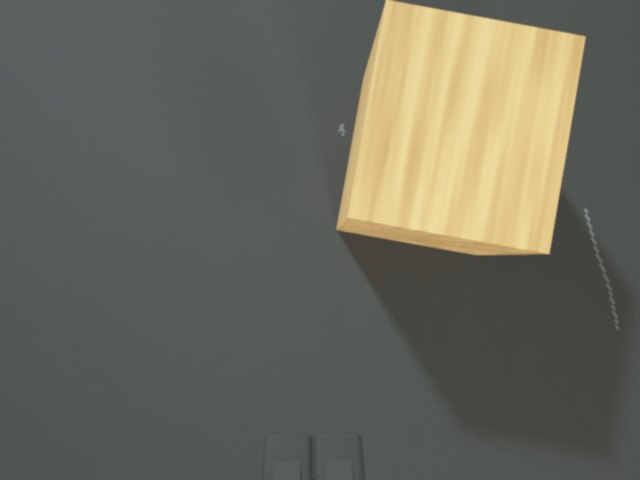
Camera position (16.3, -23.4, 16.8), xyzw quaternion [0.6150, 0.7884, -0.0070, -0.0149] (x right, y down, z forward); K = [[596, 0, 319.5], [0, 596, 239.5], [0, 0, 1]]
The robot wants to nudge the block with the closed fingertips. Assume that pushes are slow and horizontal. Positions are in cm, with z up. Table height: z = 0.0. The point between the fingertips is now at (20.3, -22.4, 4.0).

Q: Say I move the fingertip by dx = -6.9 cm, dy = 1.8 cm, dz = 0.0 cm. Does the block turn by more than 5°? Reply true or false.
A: true

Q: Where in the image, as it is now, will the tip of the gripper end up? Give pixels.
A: (472, 158)
